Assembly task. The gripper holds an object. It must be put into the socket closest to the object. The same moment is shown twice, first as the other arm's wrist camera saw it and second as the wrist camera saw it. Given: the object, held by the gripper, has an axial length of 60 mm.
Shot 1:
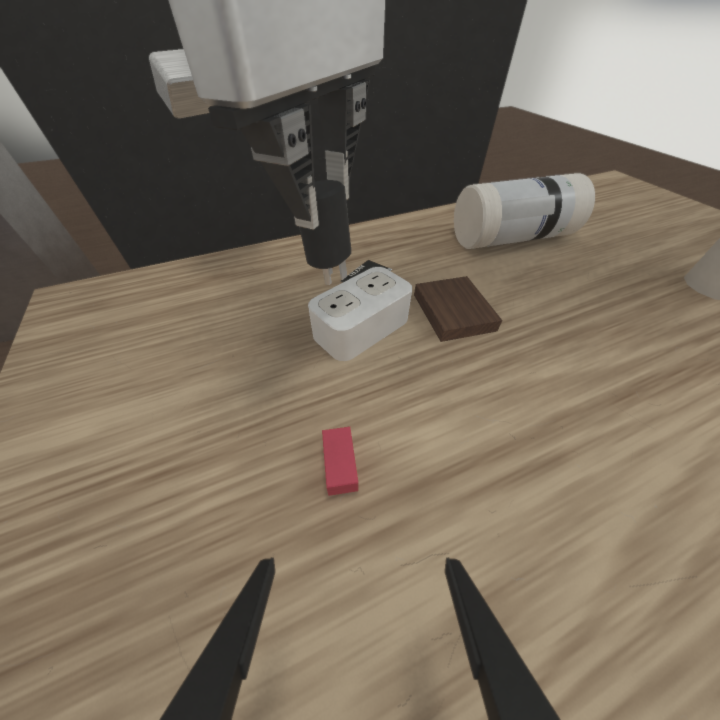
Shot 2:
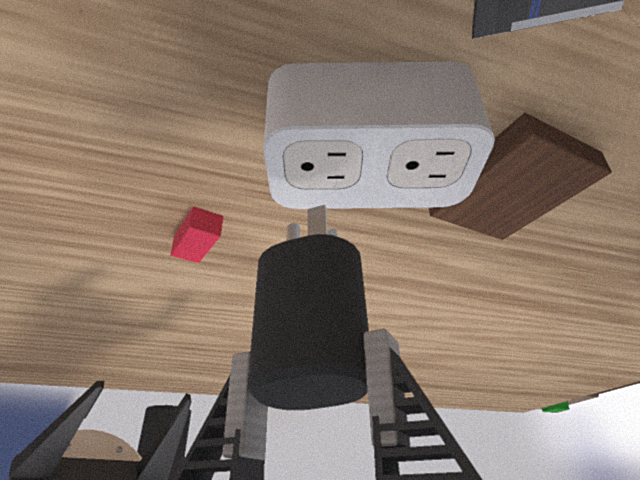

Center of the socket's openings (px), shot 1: (339, 303)
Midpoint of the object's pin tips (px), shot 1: (332, 279)
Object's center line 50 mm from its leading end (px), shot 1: (321, 205)
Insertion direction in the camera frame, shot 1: [0.00, 0.65, 0.76]
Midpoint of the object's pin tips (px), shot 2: (309, 222)
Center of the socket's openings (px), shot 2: (322, 166)
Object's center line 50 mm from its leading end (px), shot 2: (310, 357)
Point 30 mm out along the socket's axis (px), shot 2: (324, 232)
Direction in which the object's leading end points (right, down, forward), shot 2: [-0.02, -0.77, 0.64]
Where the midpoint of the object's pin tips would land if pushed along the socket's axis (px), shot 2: (309, 169)
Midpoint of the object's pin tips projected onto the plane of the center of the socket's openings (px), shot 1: (335, 306)
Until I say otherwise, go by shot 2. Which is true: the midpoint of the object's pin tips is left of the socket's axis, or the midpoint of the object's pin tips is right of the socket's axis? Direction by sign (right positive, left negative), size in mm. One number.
-5.3
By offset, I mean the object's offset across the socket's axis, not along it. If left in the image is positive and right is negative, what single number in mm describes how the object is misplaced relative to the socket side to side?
+5.3 mm
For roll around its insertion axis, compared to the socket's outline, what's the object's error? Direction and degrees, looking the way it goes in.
Counterclockwise 19°
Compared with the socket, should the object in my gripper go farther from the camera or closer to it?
It should go closer to the camera.
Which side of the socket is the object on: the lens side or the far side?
the far side
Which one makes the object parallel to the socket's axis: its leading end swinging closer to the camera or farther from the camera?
Closer
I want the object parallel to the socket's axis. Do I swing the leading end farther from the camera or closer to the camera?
Closer
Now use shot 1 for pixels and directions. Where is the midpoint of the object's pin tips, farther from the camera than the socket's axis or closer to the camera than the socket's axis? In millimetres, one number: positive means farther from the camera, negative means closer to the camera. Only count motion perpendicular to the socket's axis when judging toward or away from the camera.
-4.3
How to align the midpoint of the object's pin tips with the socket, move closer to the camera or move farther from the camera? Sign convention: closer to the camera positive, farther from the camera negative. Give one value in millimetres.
-4.3
